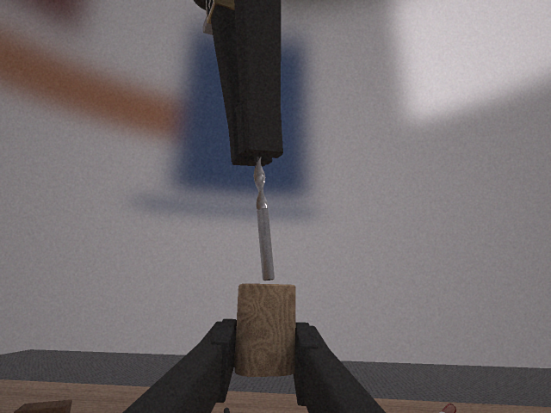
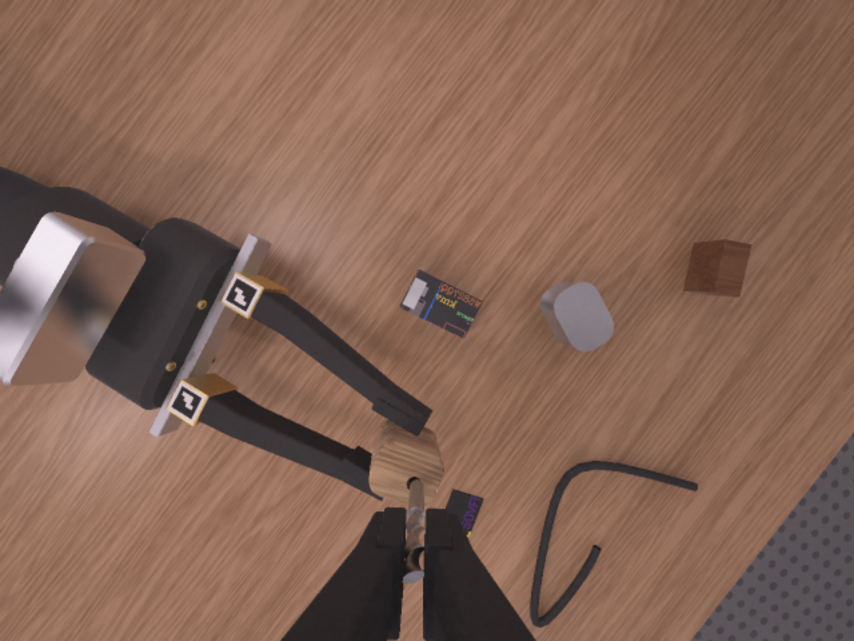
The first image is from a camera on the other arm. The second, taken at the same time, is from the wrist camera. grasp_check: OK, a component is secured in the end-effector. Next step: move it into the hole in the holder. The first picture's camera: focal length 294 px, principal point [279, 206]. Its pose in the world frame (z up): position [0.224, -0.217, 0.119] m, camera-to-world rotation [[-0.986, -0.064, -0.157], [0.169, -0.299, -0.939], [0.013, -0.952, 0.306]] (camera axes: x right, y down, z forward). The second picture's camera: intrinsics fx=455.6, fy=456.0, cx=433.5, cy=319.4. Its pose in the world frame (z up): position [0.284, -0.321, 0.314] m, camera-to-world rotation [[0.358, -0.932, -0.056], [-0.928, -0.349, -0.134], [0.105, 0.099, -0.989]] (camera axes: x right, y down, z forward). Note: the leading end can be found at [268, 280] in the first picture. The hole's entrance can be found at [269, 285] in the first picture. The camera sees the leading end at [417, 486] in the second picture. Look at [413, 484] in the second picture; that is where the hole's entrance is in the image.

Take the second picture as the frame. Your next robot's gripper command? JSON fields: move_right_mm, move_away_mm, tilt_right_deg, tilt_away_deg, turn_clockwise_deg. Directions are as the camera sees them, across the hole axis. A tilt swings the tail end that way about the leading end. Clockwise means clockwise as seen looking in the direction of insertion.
{"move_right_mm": -1.2, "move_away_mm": -0.1, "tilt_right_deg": 2, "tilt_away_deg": 10, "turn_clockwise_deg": 0}
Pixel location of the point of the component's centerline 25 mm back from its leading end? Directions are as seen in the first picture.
[264, 229]
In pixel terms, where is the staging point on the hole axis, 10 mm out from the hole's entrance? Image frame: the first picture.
[270, 264]
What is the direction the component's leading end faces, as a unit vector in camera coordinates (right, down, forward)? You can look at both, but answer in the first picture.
[0.10, 0.98, -0.15]
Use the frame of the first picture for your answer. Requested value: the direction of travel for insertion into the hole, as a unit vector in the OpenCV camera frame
[-0.02, 0.96, -0.29]
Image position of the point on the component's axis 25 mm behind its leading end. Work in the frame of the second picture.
[416, 506]
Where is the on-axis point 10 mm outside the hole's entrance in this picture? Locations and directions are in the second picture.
[414, 495]
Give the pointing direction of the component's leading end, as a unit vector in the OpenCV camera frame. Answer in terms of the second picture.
[-0.03, 0.07, 1.00]
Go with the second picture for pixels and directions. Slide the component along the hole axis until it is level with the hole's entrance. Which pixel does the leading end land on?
[416, 483]
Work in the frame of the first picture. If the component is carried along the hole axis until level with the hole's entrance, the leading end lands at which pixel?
[268, 285]
